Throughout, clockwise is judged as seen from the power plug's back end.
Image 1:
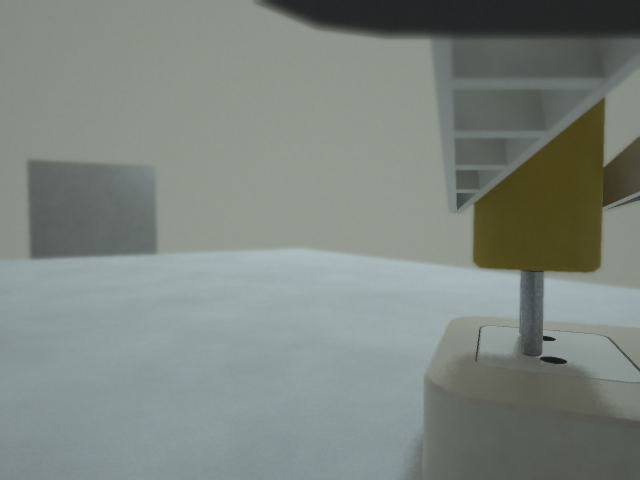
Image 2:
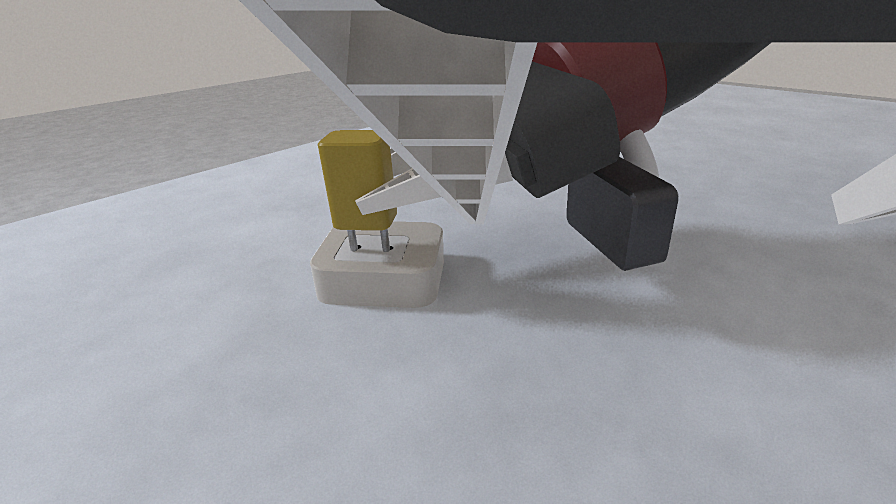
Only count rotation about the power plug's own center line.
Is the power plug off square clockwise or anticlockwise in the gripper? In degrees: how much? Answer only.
clockwise, 23°
